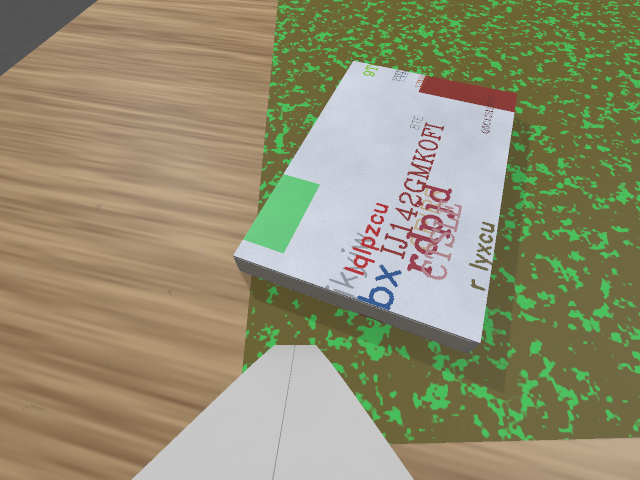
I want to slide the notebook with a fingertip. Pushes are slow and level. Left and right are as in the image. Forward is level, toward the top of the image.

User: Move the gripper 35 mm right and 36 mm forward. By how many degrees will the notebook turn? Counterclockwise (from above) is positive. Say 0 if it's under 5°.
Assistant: 9

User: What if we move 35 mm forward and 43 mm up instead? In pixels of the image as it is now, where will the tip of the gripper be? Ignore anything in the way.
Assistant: (289, 181)

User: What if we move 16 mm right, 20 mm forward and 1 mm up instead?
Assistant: (341, 293)

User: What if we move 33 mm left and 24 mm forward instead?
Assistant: (207, 285)

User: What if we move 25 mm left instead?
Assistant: (219, 351)
